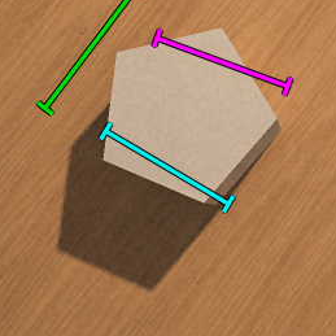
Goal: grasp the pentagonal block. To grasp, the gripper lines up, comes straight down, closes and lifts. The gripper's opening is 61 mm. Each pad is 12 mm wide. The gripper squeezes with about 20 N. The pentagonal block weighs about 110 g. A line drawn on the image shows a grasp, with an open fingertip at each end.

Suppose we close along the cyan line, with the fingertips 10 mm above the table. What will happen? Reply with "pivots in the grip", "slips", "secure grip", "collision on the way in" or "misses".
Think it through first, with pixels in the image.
Open fingertips: [105, 131] and [228, 203]
Way in: clear.
The fingers overlap it by 28 mm from their tips.
Width at the pads: 50 mm
Once gripped, the pads press on it about 20° from head-on.
Weight: about 110 g
Center of mass: [191, 117], 24 mm horizontally from the middle of where it's gripped
The pads can hold that.
Answer: secure grip
